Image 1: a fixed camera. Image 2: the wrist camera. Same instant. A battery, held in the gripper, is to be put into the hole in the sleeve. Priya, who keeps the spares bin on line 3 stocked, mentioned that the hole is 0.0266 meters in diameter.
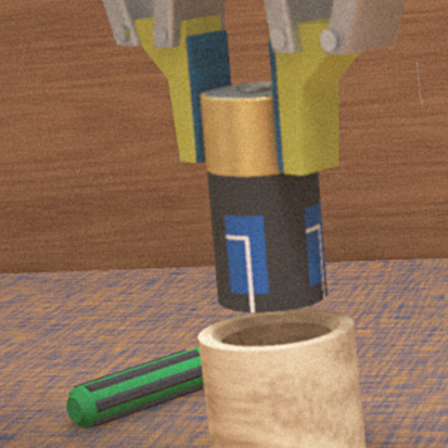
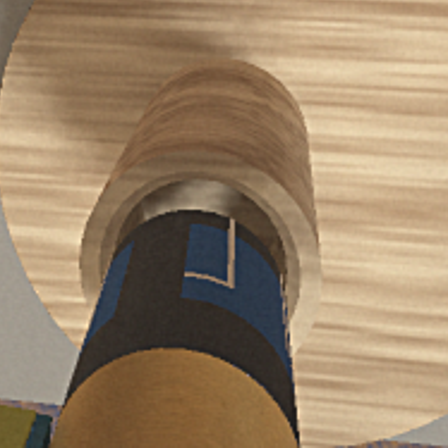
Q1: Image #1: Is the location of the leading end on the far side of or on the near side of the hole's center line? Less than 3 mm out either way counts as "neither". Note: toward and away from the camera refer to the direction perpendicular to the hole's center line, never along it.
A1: neither

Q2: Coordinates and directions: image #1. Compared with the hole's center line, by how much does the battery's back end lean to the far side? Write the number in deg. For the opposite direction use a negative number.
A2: -2

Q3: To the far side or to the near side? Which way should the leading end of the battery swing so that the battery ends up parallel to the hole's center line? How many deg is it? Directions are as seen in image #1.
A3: Near side, 2°

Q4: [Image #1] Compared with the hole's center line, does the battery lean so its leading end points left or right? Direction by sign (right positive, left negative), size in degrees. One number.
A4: -1

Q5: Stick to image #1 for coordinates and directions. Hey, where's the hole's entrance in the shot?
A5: (275, 329)

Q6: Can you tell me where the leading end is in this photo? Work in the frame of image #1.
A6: (272, 298)

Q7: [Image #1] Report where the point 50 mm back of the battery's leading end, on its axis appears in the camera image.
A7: (256, 89)

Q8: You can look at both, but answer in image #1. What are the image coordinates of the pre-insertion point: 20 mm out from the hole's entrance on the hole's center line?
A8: (266, 246)

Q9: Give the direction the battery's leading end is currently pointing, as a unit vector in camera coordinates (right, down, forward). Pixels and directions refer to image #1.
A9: [0.09, 0.98, 0.17]

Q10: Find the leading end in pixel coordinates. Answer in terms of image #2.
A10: (193, 297)

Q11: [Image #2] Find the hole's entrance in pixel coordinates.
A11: (198, 271)

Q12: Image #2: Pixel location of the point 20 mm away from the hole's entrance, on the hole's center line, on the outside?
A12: (182, 351)

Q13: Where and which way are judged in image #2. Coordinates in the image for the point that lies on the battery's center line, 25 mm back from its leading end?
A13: (180, 421)

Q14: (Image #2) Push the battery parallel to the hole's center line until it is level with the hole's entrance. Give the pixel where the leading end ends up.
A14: (198, 271)

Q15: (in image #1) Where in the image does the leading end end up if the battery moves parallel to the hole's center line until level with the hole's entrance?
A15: (275, 329)
